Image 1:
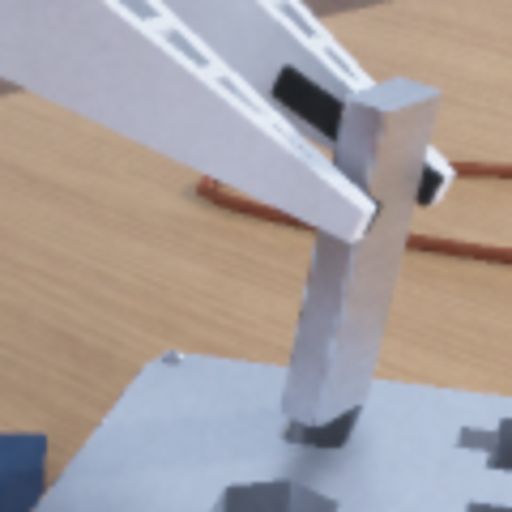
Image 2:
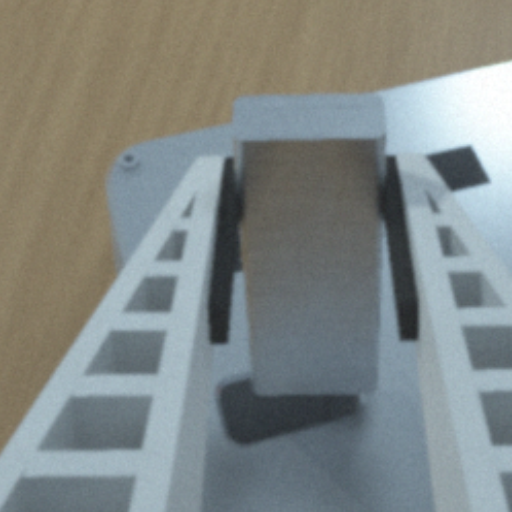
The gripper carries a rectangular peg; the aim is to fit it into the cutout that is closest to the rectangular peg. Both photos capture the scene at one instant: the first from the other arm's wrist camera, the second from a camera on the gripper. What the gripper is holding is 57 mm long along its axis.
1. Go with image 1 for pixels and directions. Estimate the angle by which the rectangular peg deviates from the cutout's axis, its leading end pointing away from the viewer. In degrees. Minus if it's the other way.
0.1
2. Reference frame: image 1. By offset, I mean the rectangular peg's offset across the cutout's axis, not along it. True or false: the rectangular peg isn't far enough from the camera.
True
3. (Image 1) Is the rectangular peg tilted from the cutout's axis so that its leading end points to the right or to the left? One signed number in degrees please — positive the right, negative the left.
-8.4
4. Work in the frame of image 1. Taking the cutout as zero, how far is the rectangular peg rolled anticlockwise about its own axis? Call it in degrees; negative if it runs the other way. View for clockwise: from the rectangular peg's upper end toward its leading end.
-17.3
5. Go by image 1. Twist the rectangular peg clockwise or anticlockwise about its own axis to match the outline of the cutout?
Anticlockwise
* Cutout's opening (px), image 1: (323, 417)
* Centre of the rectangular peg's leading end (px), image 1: (324, 403)
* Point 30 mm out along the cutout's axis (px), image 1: (332, 263)
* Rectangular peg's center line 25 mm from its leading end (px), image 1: (353, 275)
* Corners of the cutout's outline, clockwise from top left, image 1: (308, 388), (364, 396), (339, 448), (279, 439)
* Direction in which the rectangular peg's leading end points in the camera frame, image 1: [-0.16, 0.83, 0.53]
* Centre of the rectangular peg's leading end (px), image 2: (314, 371)
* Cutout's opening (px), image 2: (290, 396)
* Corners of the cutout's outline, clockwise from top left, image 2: (215, 384), (343, 350), (365, 409), (232, 446)
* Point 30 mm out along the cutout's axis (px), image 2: (298, 302)
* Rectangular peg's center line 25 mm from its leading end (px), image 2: (312, 272)
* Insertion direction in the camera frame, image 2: [-0.03, 0.71, 0.70]
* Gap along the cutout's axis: 5.0 mm
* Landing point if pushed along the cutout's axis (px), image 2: (312, 385)
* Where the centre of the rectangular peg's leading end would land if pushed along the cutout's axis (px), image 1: (322, 427)
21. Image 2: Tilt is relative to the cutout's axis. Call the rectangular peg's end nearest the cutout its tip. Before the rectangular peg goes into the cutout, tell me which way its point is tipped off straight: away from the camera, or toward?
Toward
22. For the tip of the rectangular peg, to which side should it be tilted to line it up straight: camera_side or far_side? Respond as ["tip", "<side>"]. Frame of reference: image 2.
["tip", "far_side"]
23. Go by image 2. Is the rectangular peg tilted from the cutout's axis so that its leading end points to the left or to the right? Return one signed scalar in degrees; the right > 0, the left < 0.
4.6
